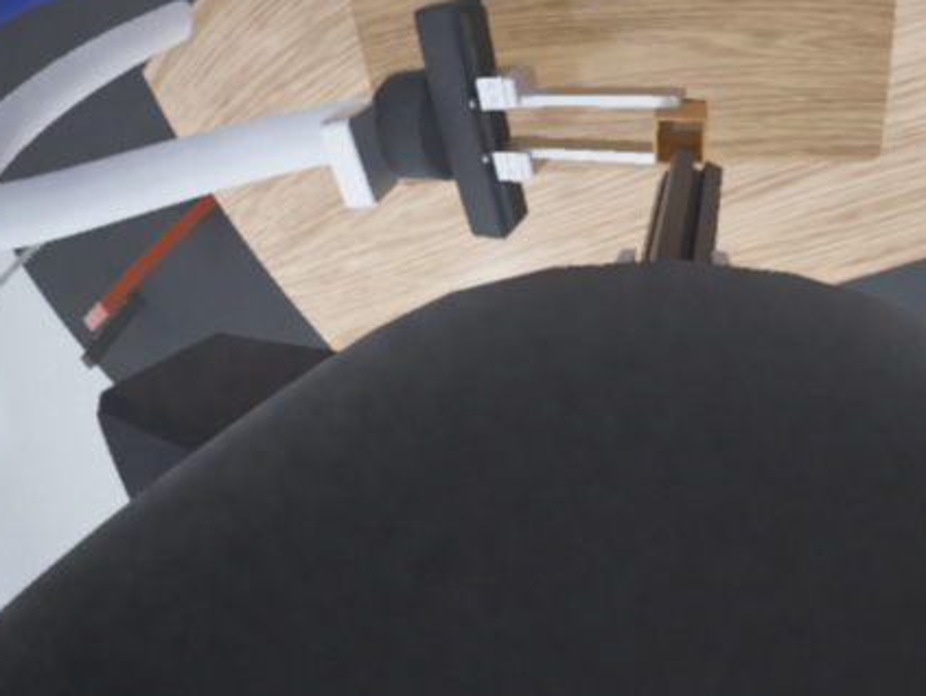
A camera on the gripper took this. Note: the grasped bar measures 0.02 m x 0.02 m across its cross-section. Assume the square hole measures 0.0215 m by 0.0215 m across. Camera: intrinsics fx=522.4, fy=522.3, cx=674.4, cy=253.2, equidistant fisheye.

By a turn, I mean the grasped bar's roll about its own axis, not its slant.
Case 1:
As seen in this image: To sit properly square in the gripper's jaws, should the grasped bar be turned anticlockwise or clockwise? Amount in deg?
anticlockwise, 24 deg

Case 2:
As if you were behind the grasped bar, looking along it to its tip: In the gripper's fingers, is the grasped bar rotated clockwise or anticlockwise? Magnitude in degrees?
clockwise, 24 deg

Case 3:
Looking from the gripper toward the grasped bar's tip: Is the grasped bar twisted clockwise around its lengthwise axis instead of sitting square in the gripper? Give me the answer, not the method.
yes
